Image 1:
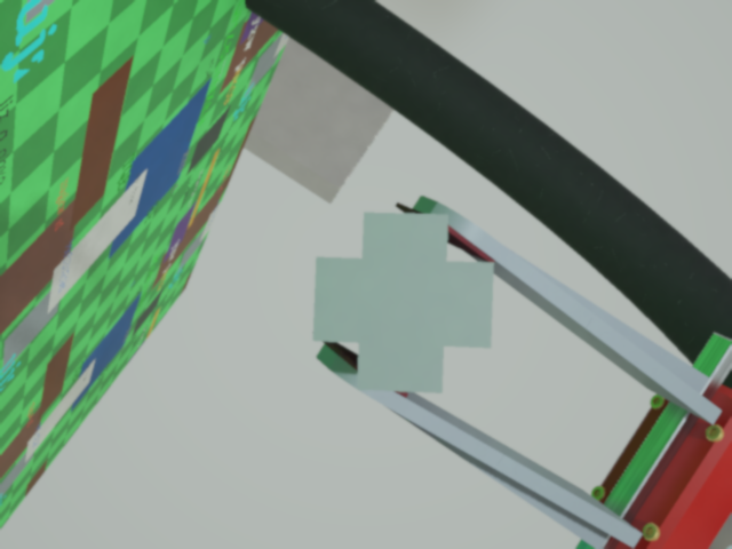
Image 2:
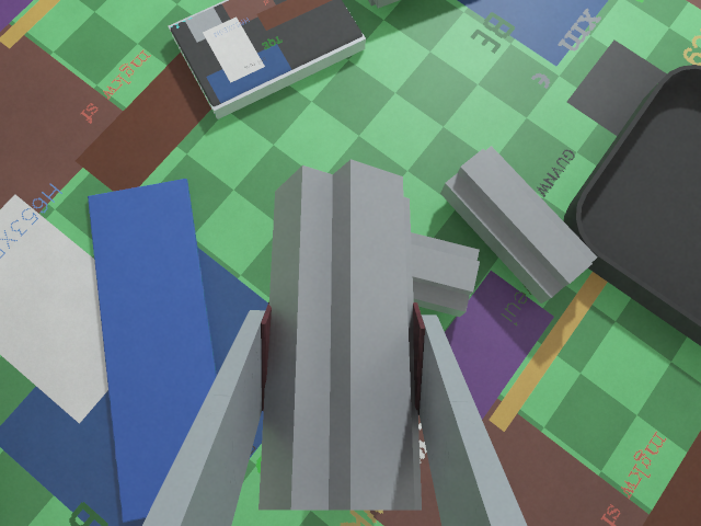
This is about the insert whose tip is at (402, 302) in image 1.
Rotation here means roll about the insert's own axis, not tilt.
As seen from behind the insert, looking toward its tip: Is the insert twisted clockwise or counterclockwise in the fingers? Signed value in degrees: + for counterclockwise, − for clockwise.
-31

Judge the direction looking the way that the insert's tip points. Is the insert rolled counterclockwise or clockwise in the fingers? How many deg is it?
31 degrees clockwise
